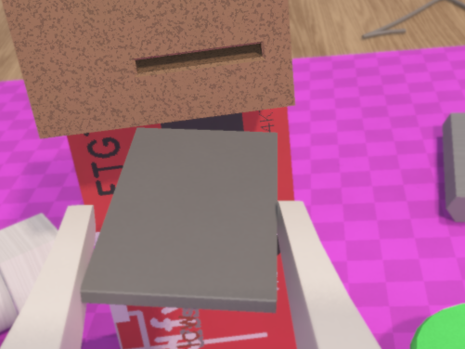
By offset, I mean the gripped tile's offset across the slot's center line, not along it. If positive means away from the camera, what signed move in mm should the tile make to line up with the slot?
-6.1 mm

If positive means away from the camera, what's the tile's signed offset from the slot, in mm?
+6.1 mm

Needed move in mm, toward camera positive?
6.1 mm

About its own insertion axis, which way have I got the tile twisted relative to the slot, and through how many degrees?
Clockwise, through 7 degrees.

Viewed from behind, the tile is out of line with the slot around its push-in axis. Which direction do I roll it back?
Counterclockwise

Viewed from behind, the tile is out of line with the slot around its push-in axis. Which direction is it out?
Clockwise

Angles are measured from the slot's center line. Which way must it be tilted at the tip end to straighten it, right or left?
left

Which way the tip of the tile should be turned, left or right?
It should be turned to the left.
